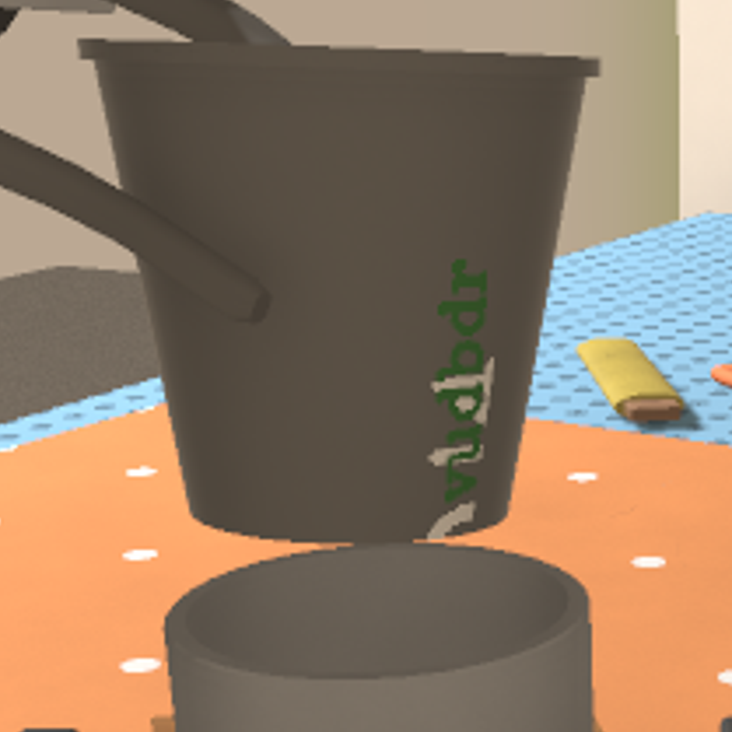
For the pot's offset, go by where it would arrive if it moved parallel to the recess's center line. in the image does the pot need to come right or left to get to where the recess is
right

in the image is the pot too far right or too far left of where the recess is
too far left

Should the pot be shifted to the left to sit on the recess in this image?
No

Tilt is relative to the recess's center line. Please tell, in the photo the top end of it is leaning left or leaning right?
right

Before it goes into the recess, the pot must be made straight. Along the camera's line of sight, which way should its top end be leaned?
Toward the camera
